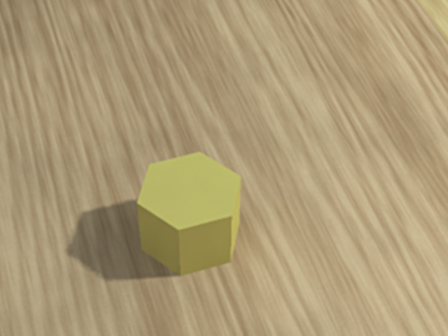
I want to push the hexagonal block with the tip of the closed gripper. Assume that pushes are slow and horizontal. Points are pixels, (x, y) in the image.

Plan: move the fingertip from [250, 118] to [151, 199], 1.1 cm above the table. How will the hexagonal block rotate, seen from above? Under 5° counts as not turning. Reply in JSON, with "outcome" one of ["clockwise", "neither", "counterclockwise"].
{"outcome": "counterclockwise"}
